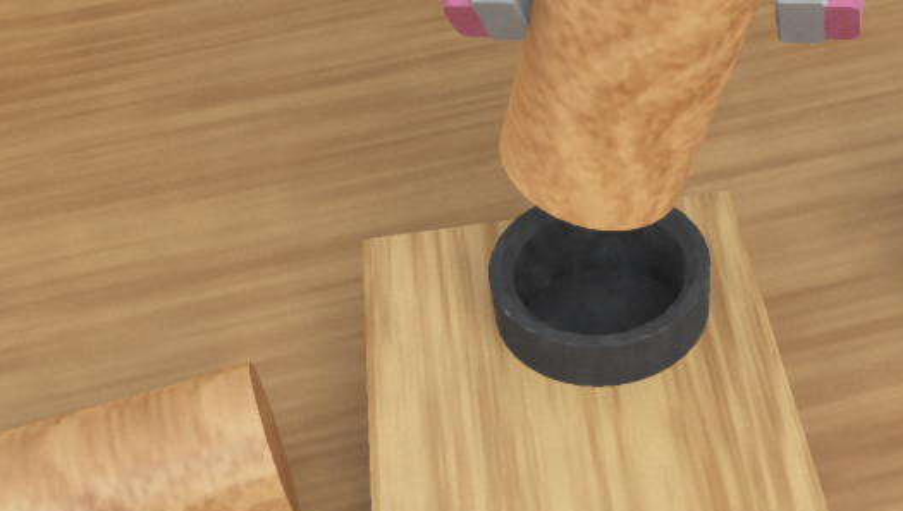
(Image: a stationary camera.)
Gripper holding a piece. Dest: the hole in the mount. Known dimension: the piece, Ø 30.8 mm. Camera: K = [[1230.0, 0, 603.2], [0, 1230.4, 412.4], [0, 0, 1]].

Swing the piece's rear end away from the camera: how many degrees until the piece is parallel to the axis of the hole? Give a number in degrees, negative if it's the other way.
+3

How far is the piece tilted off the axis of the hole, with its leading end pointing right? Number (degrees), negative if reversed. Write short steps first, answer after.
Leading end at (592, 160)
20 mm back along its center line: (624, 63)
If it were straight, that would be at (585, 57)
The difference has a component of 37.7 px right
At about 6.65 px/mm, that's 37.7 / 6.65 = 5.7 mm
Its rear end leans asin(5.7 / 20) = 17° that way, so its leading end points left
Answer: -17

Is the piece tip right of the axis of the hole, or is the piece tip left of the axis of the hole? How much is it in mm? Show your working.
Leading end at (592, 160), hole at (599, 262)
Gap along the axis ≈ 23.0 mm
Pushed straight in, it lands at (599, 261)
Its miss has a component of 0.3 px right
Scale that way ≈ 5.63 px/mm
Offset = 0.3 / 5.63 = 0.1 mm
Answer: 0.1 mm right

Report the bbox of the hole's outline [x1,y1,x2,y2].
[512, 202, 686, 326]

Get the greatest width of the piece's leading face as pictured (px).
189

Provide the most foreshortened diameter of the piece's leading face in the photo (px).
126

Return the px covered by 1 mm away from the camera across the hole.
4.0

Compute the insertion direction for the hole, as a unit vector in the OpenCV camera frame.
[0.05, 0.62, 0.78]

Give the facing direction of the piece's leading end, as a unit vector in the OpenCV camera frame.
[-0.24, 0.57, 0.79]

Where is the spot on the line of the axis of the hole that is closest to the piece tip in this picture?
(592, 161)
